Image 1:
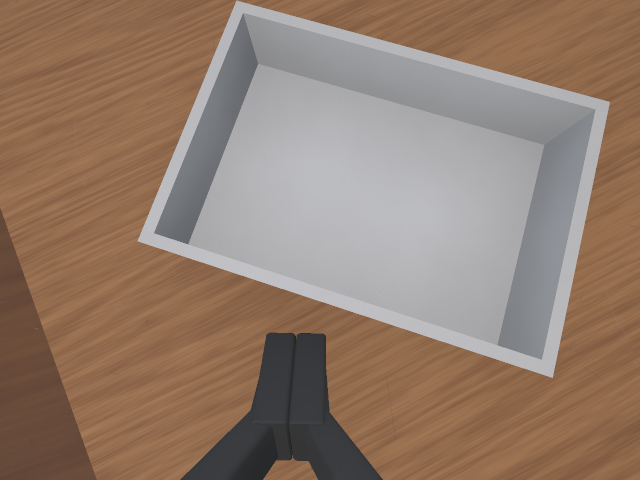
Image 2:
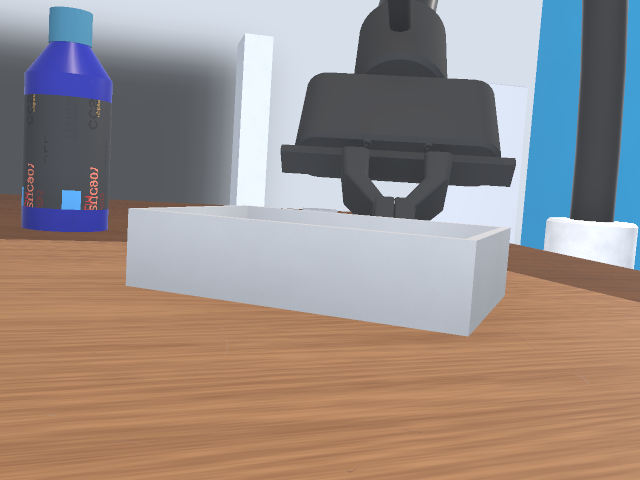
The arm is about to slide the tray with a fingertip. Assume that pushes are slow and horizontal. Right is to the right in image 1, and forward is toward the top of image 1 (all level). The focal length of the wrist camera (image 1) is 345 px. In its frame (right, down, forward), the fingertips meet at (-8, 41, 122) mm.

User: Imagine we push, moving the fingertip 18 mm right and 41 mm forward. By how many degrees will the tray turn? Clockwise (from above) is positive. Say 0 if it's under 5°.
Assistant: 0

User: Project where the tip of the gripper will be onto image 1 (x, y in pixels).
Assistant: (347, 239)
